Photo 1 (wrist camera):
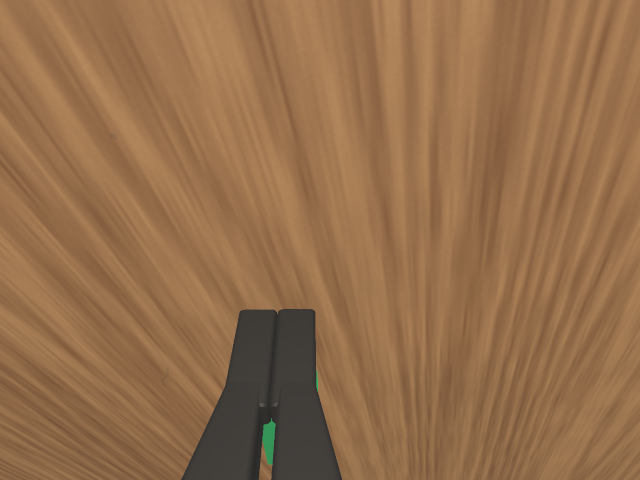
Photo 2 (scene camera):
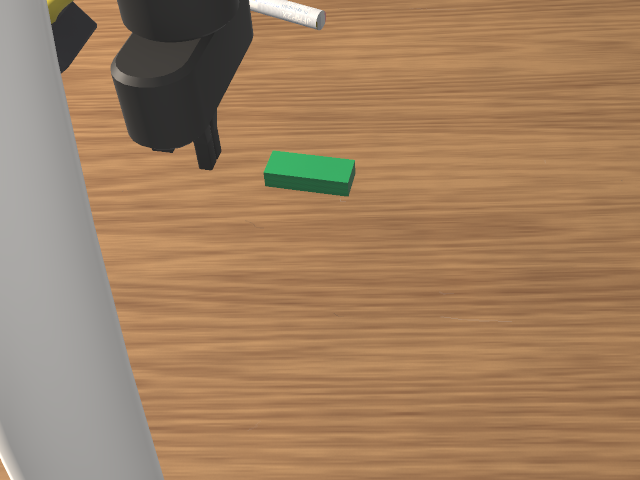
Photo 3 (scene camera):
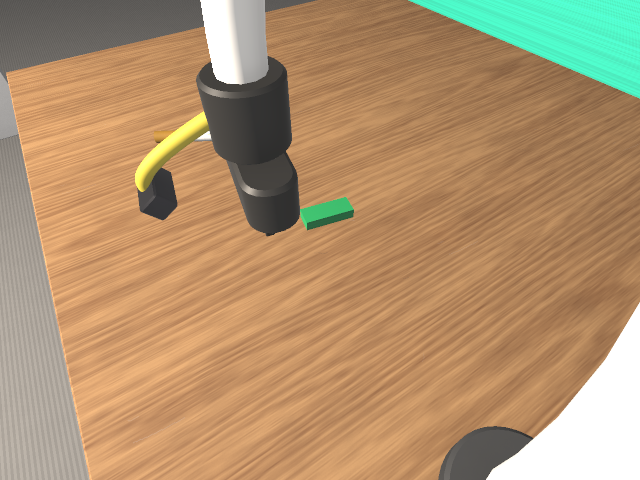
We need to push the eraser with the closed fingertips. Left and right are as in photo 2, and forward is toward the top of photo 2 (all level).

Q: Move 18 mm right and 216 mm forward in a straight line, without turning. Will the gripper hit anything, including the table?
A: Yes
